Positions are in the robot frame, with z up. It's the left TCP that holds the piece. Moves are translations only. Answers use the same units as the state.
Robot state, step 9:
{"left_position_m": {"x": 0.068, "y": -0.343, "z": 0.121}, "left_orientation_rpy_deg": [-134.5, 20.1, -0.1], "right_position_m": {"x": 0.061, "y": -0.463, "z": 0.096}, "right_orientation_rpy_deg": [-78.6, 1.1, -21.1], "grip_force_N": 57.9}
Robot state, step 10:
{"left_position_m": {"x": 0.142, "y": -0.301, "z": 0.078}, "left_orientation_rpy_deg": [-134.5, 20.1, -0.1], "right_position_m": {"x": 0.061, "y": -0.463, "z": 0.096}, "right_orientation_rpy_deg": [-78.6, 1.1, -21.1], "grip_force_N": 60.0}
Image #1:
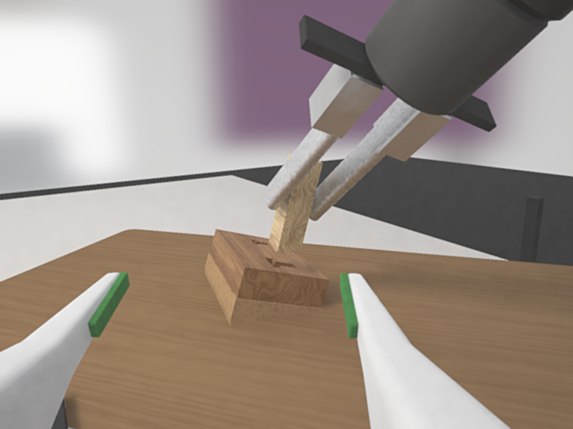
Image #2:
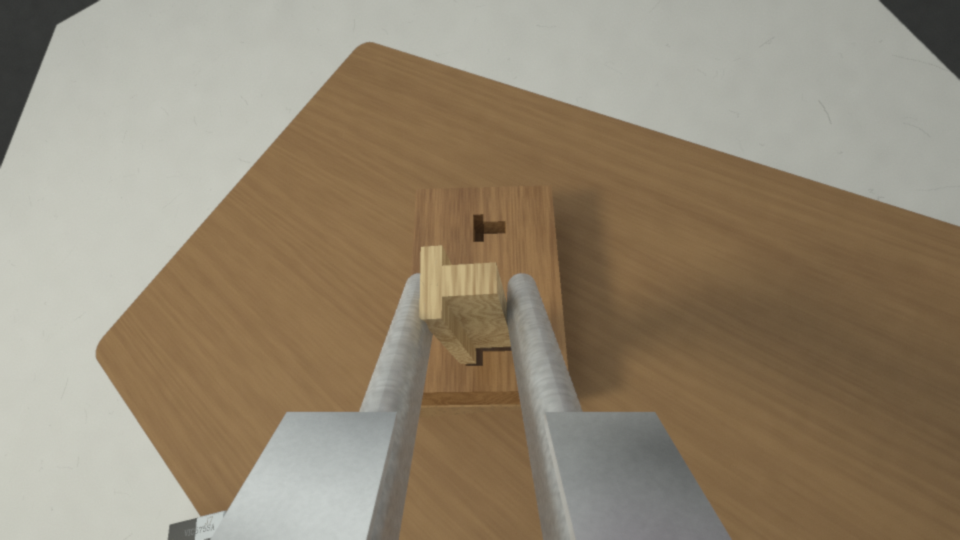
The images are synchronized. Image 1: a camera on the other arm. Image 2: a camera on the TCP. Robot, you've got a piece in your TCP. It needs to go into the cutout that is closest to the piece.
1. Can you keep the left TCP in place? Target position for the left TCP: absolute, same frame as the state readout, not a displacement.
{"x": 0.142, "y": -0.301, "z": 0.078}

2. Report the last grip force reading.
60.0 N
